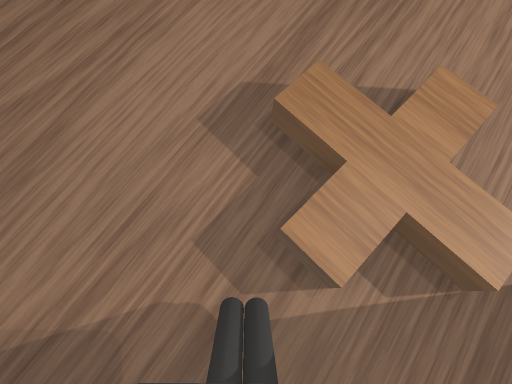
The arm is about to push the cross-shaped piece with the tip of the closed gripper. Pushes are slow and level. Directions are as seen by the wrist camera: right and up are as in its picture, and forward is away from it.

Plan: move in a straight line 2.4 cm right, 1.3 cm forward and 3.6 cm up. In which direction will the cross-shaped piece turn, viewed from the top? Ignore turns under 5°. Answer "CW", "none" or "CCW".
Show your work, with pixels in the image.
The push goes from (243, 321) to (312, 206).
In the image, it goes mostly up.
The center of mass is at (388, 170).
The push's line passes left of the center of mass.
Pushing up, left of the center of mass, turns it clockwise.
Answer: CW
